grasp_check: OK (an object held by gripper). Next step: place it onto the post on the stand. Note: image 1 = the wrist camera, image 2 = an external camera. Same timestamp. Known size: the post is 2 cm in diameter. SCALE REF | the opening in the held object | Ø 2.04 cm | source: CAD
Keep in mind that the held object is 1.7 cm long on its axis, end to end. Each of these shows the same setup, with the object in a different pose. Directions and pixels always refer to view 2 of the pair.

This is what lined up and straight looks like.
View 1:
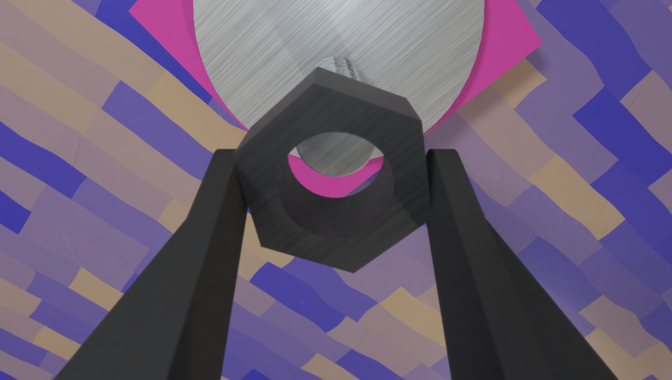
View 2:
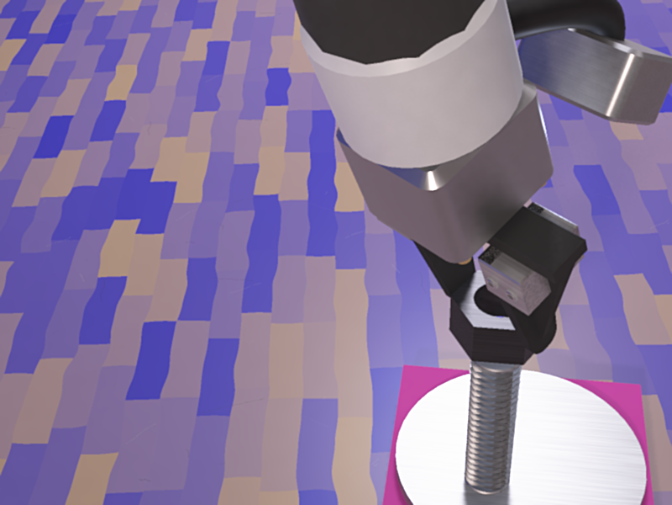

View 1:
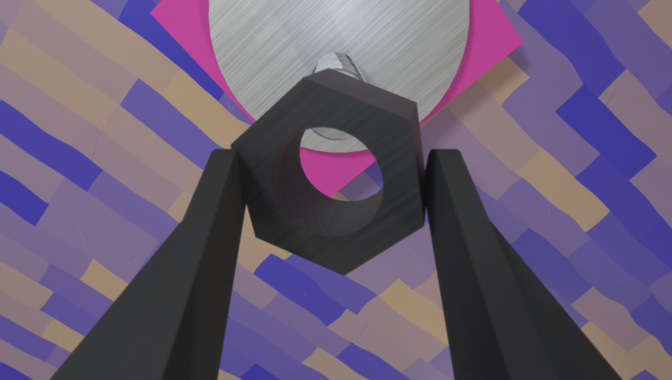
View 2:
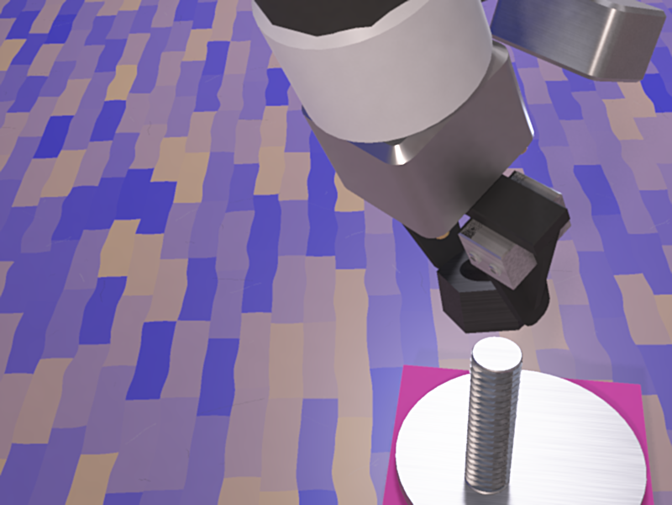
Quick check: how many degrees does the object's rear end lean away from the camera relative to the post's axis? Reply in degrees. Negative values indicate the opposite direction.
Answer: 8

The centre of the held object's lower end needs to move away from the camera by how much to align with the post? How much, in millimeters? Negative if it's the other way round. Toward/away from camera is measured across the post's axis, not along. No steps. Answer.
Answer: 5.8

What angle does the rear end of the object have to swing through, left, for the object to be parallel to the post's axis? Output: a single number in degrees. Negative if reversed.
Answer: -10

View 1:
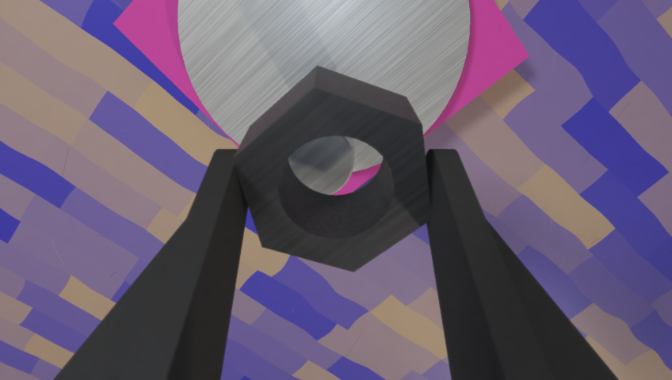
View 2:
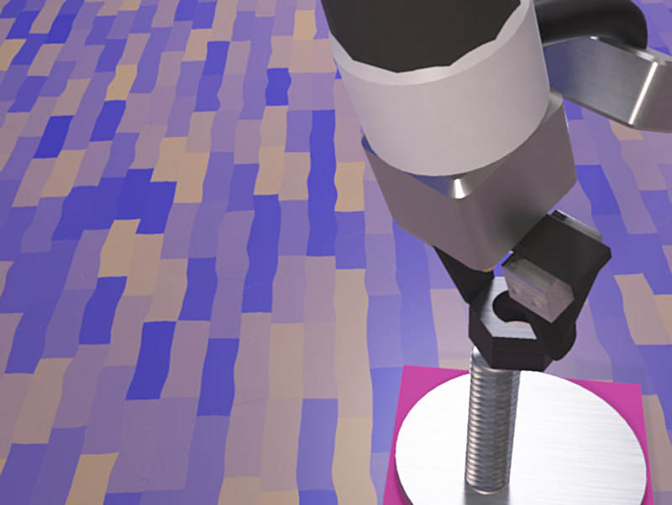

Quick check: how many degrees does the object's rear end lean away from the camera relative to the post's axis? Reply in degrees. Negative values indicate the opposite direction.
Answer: -2

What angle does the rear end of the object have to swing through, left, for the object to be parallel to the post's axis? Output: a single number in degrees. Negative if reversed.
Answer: -1
